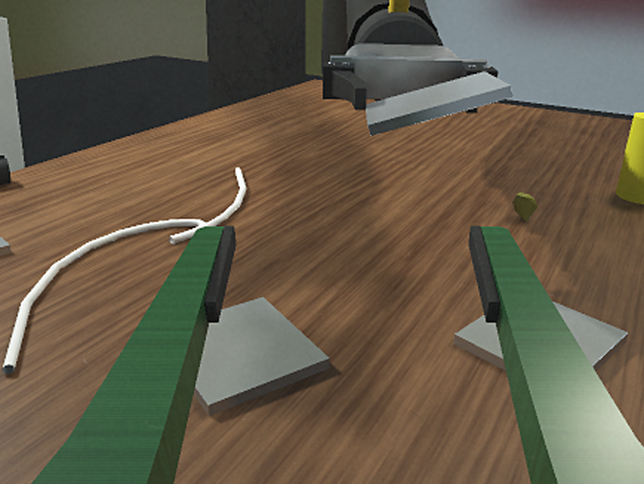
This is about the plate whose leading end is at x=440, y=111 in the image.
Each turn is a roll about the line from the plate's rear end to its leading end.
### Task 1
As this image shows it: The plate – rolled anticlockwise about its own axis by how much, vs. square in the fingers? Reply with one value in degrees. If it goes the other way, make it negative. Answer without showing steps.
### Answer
+17
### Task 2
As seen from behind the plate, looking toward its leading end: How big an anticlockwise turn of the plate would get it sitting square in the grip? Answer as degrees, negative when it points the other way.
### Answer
+17
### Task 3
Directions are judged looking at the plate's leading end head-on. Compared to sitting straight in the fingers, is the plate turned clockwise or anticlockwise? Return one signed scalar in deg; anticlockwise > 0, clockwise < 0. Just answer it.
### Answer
+17
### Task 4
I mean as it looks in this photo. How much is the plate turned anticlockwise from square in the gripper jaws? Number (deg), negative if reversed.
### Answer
+17
